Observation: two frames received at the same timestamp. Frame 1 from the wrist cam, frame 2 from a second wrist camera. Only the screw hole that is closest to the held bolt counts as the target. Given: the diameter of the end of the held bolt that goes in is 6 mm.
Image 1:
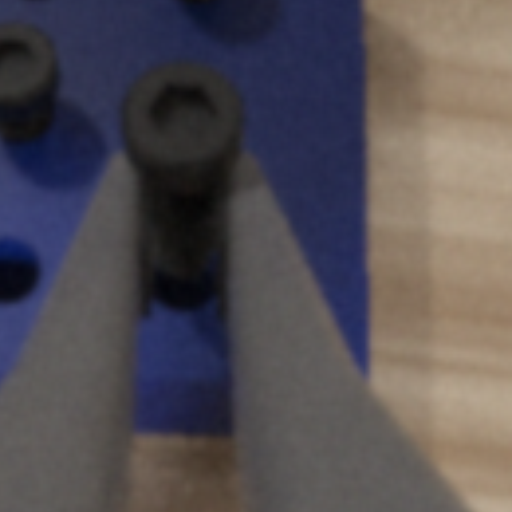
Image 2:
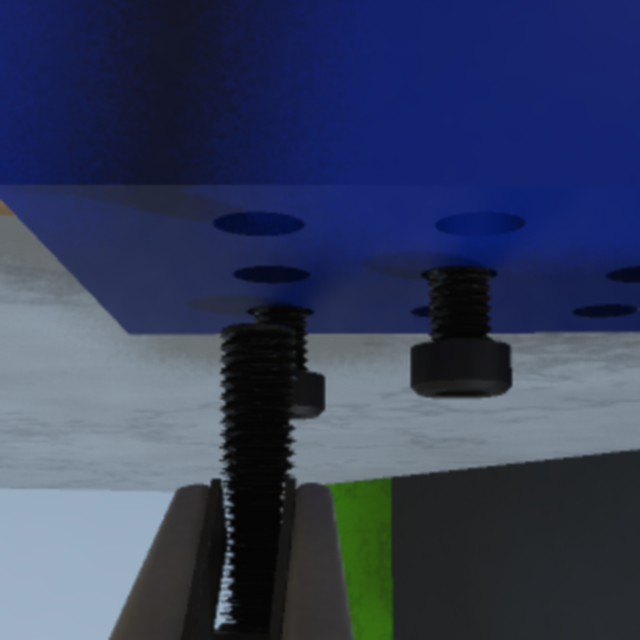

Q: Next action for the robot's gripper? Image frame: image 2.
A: It's lined up and straight, so push it straight in.
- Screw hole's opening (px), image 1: (182, 278)
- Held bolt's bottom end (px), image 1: (182, 248)
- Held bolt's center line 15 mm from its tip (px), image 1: (182, 180)
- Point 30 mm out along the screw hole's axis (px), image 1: (182, 142)
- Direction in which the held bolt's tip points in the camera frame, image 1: [-0.01, 0.41, 0.91]
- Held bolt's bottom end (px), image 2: (258, 329)
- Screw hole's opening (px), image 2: (259, 224)
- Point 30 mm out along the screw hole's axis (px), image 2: (257, 613)
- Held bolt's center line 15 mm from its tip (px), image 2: (257, 524)
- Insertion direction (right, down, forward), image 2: [-0.01, -0.99, 0.14]
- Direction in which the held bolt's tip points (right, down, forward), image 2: [-0.01, -0.99, 0.14]
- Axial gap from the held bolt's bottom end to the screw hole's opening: 8.4 mm
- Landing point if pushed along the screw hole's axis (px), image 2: (258, 223)
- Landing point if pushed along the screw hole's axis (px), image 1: (183, 279)
